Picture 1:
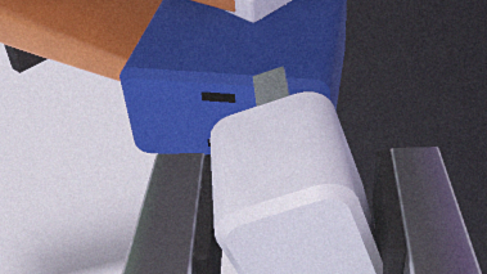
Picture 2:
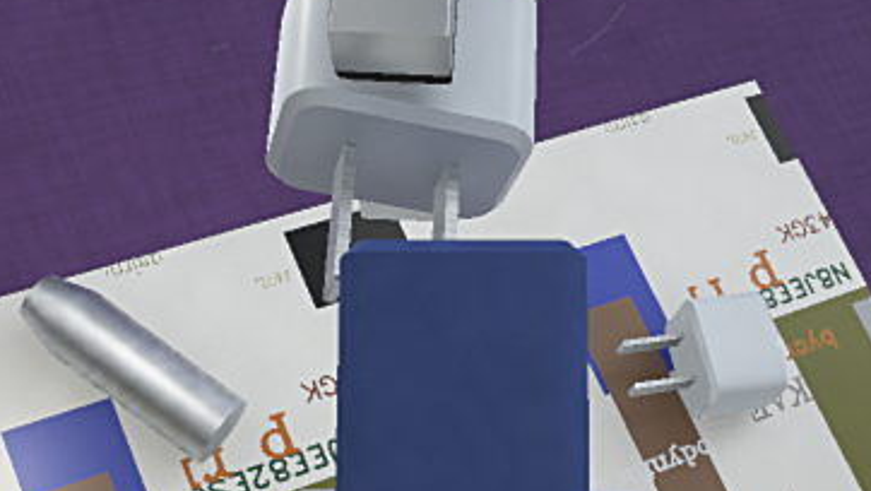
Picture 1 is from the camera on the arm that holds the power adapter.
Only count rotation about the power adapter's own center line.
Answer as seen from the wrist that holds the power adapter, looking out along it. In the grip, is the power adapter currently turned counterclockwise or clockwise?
Counterclockwise
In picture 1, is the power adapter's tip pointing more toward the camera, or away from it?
Away
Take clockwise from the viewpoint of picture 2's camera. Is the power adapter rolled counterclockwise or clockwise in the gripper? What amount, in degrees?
16.5 deg clockwise
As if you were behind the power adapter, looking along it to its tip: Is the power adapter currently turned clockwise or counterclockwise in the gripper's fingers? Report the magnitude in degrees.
16.5 deg counterclockwise
